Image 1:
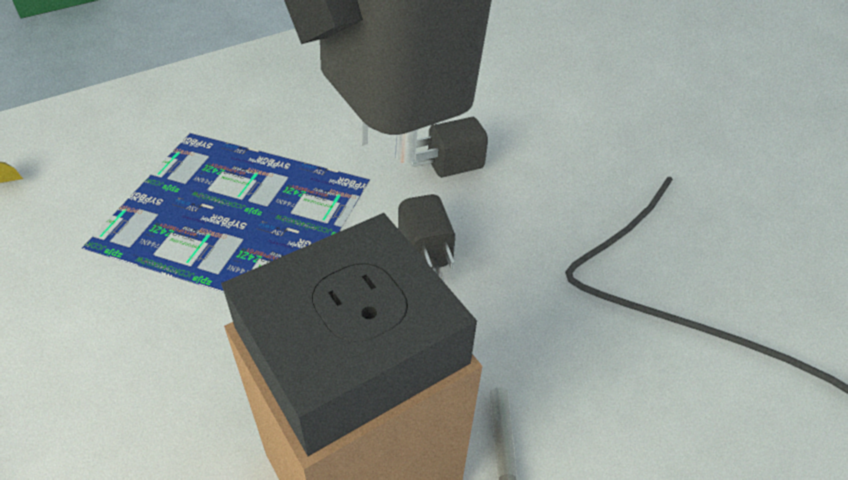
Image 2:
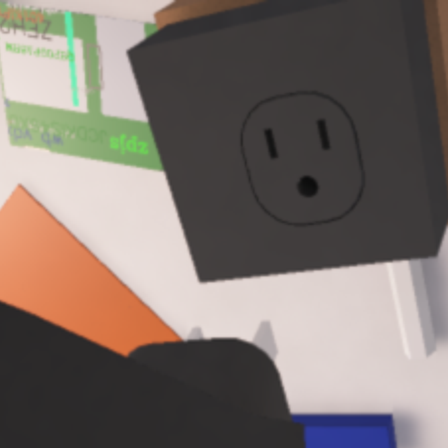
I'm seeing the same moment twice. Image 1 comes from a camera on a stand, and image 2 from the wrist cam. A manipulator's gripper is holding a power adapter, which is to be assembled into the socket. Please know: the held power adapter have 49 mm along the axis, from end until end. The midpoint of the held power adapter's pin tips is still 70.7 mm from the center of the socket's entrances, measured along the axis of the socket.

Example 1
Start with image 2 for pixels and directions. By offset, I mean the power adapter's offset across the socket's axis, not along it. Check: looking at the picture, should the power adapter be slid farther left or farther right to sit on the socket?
Farther left
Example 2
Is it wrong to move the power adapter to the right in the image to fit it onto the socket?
Yes
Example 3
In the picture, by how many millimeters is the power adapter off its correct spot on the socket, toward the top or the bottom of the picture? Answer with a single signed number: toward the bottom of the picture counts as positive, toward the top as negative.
+9.9 mm
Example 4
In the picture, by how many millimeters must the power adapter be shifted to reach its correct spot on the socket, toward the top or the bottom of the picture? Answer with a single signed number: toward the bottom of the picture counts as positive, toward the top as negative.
-9.9 mm
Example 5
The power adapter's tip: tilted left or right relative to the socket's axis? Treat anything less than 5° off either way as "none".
none
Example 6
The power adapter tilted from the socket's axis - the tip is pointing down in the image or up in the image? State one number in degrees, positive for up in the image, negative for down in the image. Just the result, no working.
2
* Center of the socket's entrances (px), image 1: (359, 300)
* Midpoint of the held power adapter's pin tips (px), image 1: (392, 143)
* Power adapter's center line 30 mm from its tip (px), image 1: (399, 31)
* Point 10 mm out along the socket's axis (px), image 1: (358, 280)
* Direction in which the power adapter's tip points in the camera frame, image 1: [-0.09, 0.66, 0.75]
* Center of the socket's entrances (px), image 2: (302, 161)
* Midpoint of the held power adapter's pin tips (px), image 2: (243, 363)
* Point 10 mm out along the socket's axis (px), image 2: (290, 177)
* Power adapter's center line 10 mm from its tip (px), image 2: (228, 396)
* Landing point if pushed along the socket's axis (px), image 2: (335, 207)
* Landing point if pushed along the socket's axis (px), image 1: (393, 317)
